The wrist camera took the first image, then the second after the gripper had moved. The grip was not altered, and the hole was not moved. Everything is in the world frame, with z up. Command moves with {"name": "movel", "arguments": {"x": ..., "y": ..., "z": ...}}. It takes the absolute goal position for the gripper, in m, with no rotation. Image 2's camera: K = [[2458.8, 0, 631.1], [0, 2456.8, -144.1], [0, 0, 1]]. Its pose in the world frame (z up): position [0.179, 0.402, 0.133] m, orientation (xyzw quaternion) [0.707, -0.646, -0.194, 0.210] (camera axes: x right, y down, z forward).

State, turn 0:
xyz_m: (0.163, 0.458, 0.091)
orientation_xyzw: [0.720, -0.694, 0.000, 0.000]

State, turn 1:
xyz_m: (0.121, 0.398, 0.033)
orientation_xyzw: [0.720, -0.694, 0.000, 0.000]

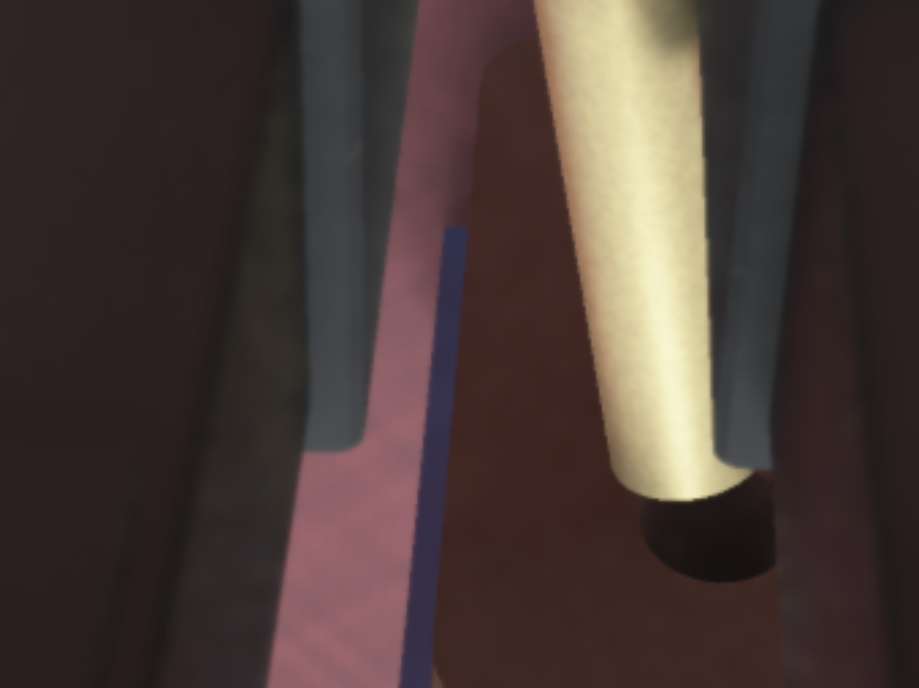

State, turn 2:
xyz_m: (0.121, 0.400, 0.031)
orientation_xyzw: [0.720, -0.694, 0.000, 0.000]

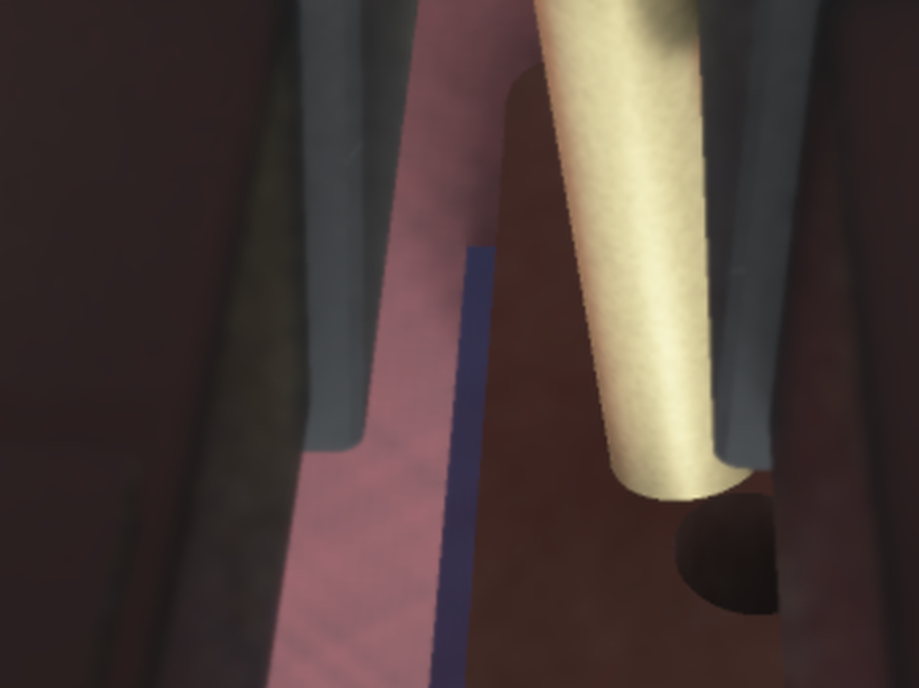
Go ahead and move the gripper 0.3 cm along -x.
{"name": "movel", "arguments": {"x": 0.118, "y": 0.400, "z": 0.031}}
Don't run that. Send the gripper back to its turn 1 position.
{"name": "movel", "arguments": {"x": 0.121, "y": 0.398, "z": 0.033}}
